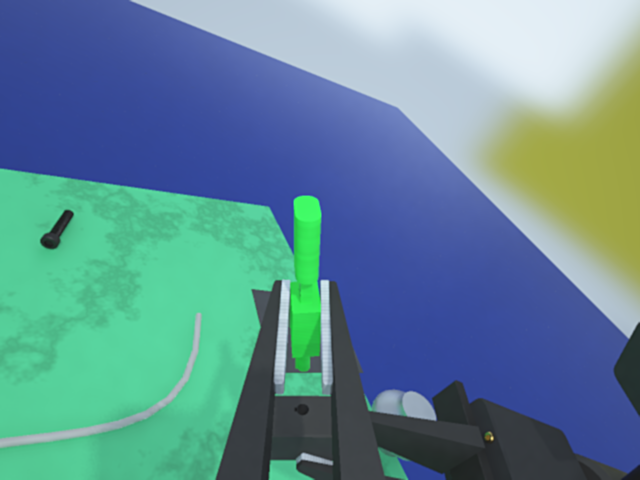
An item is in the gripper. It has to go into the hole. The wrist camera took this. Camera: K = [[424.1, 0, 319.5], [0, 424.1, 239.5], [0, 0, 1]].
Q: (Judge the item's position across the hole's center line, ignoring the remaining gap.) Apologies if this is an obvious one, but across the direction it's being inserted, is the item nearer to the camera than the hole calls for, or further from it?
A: nearer

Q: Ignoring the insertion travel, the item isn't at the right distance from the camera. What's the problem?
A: It's too close to the camera.

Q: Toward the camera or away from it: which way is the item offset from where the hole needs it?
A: Toward
